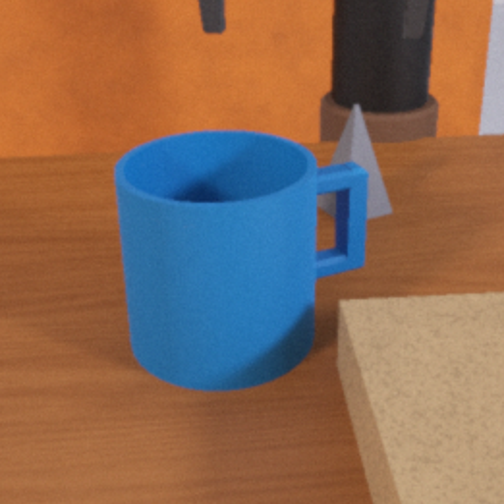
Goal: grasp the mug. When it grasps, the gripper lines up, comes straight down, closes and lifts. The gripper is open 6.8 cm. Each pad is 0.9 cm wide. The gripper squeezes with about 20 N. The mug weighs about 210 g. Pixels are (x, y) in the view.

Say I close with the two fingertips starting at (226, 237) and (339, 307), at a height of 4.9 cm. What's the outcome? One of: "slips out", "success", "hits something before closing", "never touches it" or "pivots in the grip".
success
